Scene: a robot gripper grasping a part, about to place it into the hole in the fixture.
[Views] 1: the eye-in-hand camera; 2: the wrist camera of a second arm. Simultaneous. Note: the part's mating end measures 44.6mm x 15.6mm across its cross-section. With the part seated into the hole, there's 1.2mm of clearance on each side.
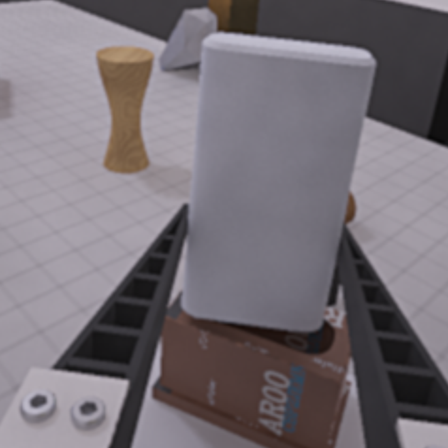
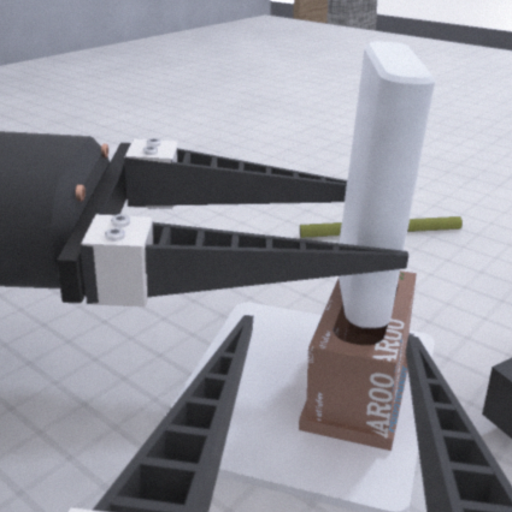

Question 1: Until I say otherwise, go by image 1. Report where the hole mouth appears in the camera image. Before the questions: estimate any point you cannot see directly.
(262, 316)

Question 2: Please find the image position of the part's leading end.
(251, 311)

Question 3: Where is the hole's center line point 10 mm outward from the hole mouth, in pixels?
(265, 292)

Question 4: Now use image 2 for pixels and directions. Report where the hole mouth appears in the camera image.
(367, 306)

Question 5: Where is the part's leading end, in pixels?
(361, 292)

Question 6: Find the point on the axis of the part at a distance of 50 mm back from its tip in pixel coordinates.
(380, 167)

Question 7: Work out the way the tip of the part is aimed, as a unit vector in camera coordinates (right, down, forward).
[-0.07, 0.86, 0.50]

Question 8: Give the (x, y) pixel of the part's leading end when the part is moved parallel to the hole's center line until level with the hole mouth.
(360, 300)

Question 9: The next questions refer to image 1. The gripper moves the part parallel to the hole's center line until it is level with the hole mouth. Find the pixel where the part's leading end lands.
(250, 319)

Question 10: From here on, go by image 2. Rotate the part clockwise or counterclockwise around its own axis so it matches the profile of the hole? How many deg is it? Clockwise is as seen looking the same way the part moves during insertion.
Clockwise, 18.1°

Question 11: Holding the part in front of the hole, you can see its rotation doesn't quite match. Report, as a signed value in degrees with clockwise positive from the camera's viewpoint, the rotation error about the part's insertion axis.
-18.1 degrees

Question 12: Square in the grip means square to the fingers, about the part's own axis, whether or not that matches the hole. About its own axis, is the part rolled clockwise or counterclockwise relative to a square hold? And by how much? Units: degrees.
0.0°

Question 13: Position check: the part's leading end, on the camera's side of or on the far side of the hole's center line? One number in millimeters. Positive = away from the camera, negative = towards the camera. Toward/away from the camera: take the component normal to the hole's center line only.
3.4

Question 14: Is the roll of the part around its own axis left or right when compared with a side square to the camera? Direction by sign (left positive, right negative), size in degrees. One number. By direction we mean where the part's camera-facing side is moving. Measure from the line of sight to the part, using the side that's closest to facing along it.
-12.2

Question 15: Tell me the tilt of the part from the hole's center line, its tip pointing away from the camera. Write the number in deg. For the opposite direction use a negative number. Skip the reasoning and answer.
0.7

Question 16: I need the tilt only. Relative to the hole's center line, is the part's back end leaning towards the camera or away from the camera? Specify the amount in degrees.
Towards, 0.7°

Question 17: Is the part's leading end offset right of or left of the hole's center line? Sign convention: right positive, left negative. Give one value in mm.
-2.6

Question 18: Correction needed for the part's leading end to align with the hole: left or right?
Right

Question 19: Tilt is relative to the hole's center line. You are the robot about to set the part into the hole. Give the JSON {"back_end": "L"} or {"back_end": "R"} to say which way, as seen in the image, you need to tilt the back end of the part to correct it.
{"back_end": "L"}

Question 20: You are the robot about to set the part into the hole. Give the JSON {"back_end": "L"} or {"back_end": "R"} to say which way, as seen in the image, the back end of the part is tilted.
{"back_end": "R"}
